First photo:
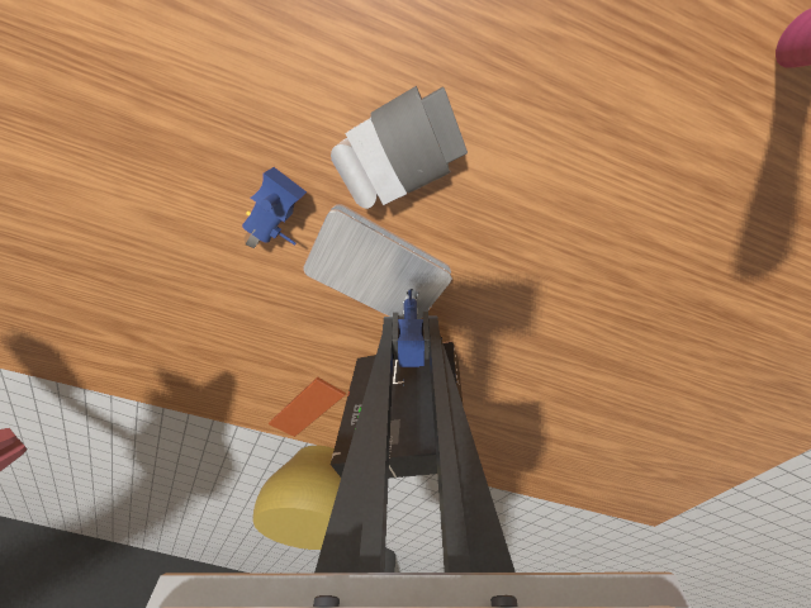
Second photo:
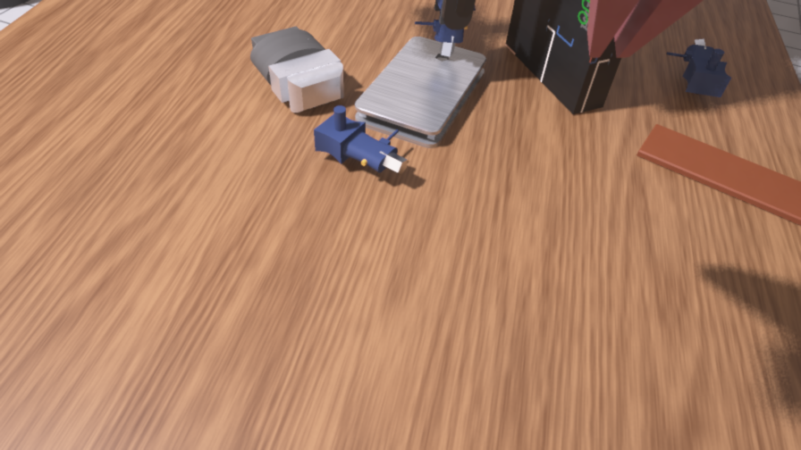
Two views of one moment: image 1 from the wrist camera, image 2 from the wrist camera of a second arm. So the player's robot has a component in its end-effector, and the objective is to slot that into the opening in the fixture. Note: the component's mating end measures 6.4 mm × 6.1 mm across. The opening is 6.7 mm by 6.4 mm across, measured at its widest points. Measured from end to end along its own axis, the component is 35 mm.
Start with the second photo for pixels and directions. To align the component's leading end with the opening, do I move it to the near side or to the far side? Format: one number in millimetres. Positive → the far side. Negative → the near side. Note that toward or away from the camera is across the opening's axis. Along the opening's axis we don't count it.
0.5
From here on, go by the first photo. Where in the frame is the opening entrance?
(412, 294)
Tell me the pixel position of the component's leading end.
(410, 299)
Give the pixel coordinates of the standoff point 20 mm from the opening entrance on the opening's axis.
(410, 319)
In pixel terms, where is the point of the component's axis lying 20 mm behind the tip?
(410, 328)
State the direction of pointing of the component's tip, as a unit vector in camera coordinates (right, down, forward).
[0.00, -0.64, 0.77]
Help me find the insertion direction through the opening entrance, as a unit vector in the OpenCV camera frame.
[0.06, -0.58, 0.81]
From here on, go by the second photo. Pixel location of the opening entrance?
(442, 57)
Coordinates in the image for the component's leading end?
(446, 53)
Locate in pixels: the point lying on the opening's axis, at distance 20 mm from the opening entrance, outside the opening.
(447, 16)
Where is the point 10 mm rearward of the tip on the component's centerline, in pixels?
(450, 32)
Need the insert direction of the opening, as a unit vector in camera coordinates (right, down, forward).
[-0.05, 0.67, 0.74]
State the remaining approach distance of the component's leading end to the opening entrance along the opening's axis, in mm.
2.6 mm
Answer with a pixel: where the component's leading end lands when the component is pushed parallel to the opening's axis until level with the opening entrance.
(445, 58)
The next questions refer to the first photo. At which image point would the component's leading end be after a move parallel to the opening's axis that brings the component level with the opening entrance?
(410, 296)
